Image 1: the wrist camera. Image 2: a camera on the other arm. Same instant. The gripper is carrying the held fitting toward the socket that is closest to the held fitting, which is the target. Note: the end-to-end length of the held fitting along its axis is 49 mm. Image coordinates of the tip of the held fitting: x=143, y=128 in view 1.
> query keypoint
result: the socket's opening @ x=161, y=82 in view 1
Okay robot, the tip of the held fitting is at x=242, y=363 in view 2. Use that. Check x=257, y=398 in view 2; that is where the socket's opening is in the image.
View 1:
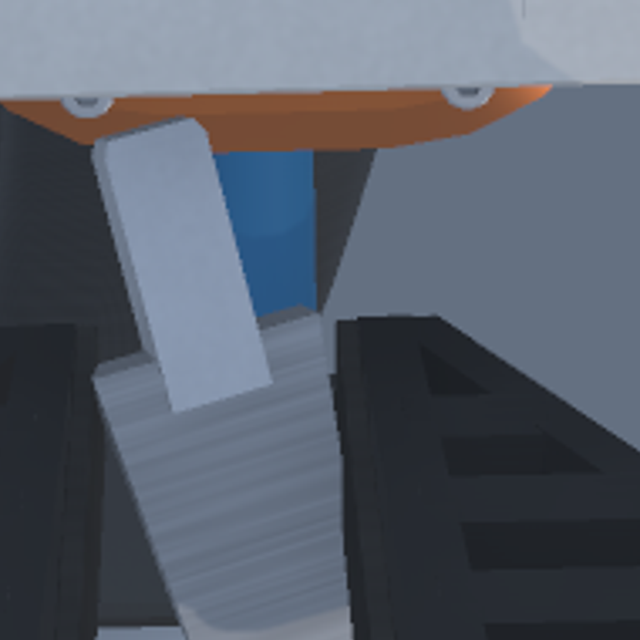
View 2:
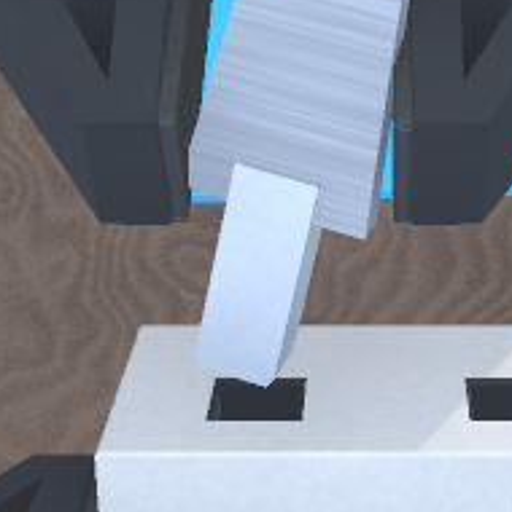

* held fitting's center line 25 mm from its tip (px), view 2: x=316, y=36
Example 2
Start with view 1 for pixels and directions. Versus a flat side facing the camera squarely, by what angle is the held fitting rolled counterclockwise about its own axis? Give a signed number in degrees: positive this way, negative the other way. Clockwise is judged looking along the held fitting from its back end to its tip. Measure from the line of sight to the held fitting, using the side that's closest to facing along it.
-8
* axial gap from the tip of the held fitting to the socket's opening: 2.6 mm
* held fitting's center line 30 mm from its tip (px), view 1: x=274, y=621
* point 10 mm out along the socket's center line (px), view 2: x=253, y=272
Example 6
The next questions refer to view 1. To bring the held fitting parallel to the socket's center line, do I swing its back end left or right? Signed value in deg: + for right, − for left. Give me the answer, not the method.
-13
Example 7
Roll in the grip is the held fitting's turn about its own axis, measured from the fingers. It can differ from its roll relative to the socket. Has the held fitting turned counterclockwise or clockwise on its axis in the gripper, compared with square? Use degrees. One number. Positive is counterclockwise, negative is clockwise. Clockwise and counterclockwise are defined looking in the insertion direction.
-11
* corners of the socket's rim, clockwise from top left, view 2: x=219, y=380, x=301, y=380, x=297, y=418, x=211, y=418
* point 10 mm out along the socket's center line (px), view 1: x=166, y=254
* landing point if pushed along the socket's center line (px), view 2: x=243, y=395
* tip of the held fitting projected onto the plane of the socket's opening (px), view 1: x=142, y=83
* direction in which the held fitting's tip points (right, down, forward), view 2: [-0.23, 0.90, 0.36]
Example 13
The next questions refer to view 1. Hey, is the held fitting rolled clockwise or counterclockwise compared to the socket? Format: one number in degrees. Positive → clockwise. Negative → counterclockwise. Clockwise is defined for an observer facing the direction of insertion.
11
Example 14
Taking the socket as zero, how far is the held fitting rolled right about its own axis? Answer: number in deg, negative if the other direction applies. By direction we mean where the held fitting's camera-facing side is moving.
11
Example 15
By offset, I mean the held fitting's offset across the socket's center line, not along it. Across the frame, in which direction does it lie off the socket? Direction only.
left
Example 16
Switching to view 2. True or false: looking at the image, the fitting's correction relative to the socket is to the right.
True
